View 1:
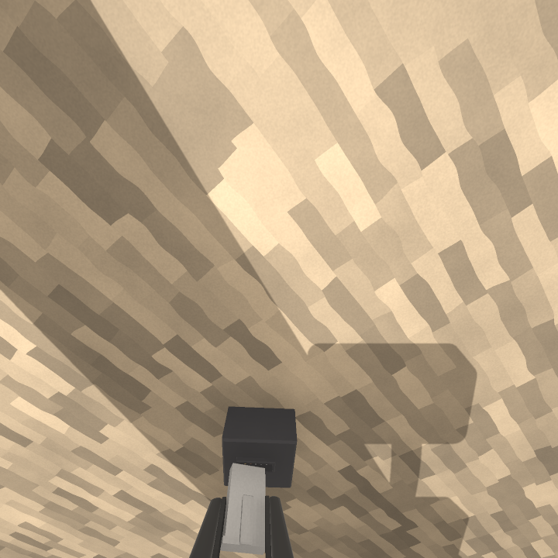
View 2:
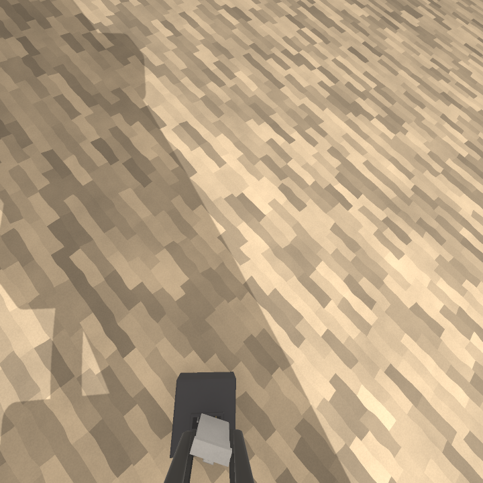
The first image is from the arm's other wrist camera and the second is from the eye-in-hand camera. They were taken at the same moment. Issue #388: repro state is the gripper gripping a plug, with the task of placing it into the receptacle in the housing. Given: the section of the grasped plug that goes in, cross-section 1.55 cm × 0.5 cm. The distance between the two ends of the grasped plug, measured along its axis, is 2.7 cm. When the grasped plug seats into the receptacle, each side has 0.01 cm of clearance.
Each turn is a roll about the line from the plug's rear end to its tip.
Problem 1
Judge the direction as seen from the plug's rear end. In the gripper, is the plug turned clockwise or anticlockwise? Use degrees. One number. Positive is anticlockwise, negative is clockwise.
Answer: -16

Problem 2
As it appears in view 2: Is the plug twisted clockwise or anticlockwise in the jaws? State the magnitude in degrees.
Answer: Clockwise, 16 degrees

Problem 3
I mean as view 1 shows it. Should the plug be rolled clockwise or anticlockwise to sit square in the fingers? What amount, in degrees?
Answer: Anticlockwise, 16 degrees

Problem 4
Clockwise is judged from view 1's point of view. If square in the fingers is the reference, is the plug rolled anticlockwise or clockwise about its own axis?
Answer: Clockwise
